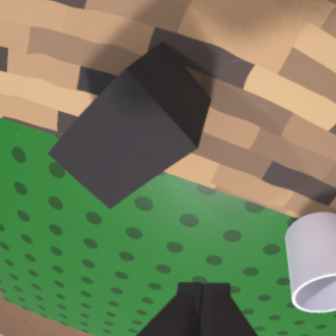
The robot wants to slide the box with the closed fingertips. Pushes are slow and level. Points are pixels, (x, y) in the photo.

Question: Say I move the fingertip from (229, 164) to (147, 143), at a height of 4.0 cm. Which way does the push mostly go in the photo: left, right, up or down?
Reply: left

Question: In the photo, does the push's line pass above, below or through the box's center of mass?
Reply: Below it

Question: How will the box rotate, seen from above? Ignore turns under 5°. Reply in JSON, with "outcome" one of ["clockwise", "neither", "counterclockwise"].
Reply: {"outcome": "clockwise"}
